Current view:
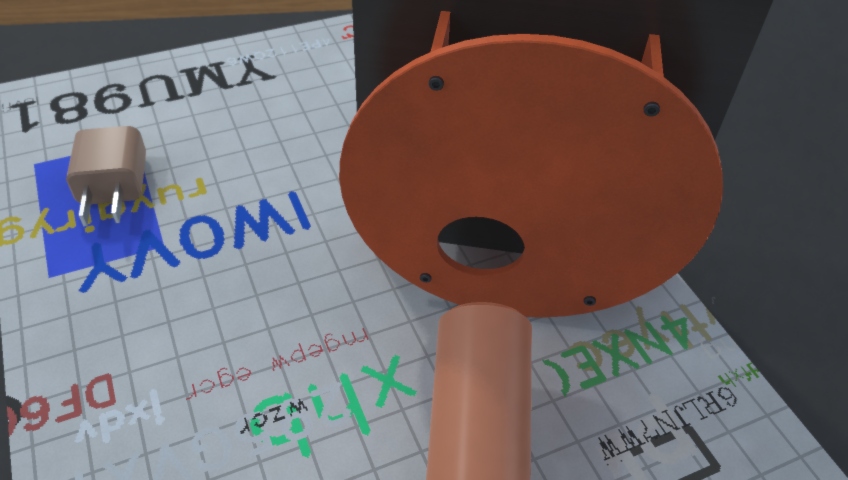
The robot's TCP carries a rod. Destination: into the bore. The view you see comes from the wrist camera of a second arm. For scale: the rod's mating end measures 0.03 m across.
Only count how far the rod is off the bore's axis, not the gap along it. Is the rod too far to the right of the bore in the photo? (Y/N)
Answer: Y

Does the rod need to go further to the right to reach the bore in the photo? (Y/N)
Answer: N

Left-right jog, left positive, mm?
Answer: 4.7 mm

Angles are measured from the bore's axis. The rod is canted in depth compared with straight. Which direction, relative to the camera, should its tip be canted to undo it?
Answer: Away from the camera

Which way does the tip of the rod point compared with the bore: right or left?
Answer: Left

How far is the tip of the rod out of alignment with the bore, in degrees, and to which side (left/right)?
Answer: 4.1 degrees, left
